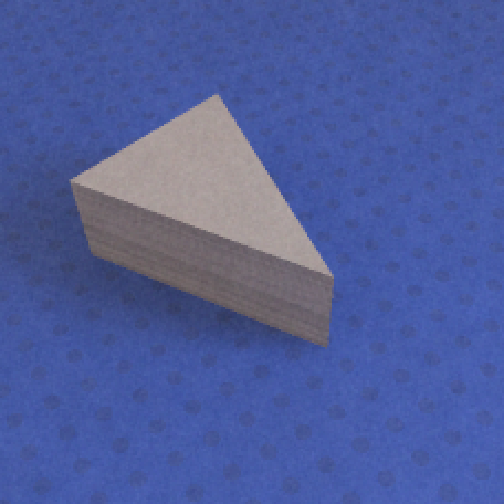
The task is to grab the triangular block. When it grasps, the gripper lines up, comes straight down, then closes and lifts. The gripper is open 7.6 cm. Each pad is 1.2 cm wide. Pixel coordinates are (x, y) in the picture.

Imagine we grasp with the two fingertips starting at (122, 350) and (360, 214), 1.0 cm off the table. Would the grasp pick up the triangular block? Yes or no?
Yes
